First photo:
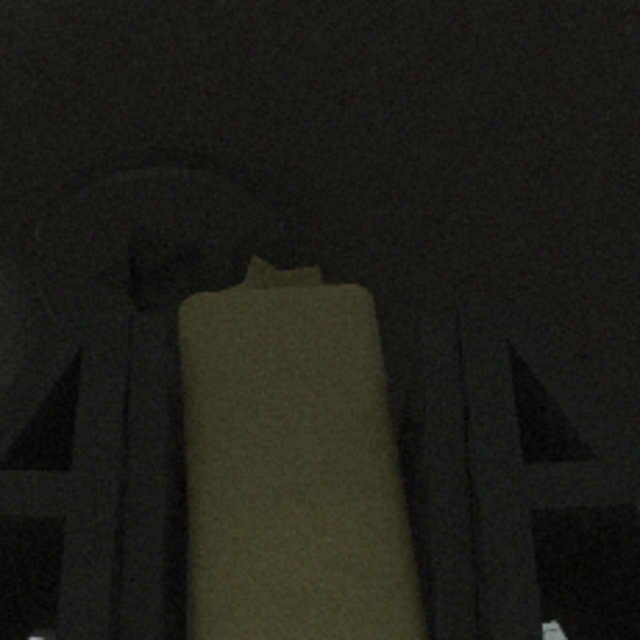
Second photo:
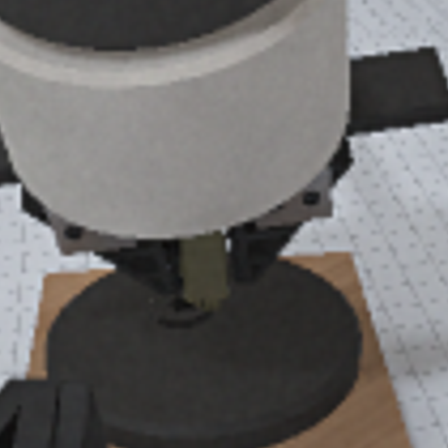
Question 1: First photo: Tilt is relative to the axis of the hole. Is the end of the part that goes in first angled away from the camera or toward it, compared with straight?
toward
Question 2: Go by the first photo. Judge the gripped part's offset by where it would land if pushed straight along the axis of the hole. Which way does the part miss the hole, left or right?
right
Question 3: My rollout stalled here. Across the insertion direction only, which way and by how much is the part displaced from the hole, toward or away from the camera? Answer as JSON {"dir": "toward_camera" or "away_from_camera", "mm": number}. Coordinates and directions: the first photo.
{"dir": "away_from_camera", "mm": 2.0}
